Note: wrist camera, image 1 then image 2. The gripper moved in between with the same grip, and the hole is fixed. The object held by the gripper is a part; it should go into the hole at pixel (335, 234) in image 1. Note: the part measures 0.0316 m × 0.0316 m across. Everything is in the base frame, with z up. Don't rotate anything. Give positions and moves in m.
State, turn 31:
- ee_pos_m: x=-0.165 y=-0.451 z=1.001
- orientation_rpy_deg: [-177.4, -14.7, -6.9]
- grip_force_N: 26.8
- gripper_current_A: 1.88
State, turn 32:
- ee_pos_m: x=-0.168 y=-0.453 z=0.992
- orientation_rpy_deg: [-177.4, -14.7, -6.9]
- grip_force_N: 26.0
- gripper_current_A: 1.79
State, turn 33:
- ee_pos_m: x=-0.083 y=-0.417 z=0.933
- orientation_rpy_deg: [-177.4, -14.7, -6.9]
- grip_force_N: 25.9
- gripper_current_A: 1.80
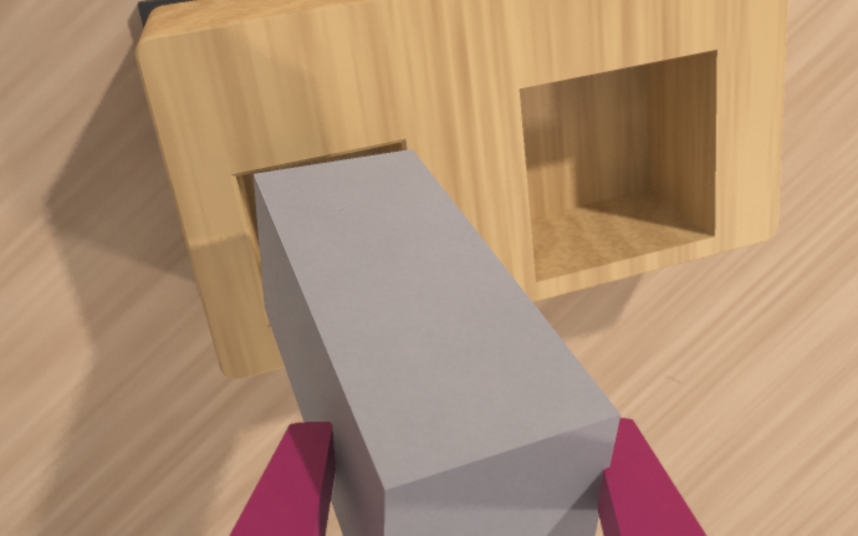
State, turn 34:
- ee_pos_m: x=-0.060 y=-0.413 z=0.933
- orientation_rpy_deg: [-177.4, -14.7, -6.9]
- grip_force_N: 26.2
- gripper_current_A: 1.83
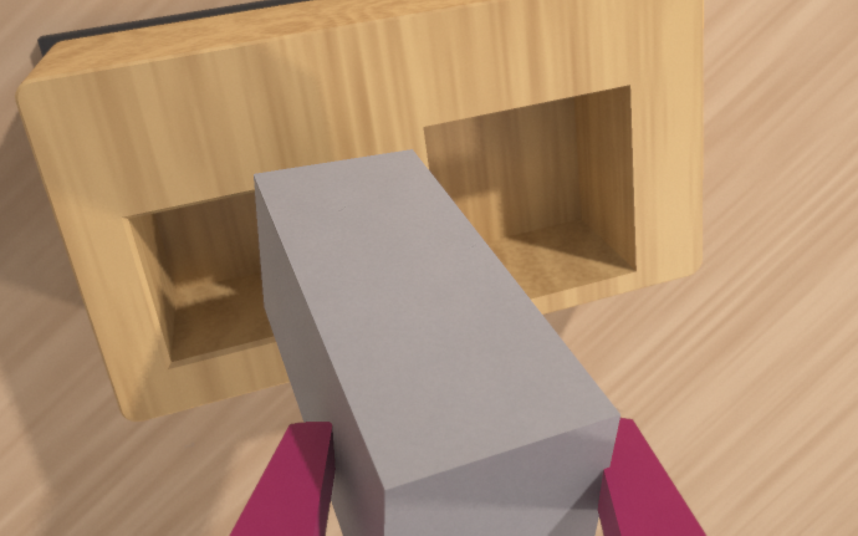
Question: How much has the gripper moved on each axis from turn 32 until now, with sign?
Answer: x=0.108 y=0.040 z=-0.059
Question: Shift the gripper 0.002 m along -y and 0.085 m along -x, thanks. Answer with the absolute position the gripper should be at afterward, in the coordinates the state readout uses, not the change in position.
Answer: x=-0.145 y=-0.415 z=0.933
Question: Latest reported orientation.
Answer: [-177.4, -14.7, -6.9]
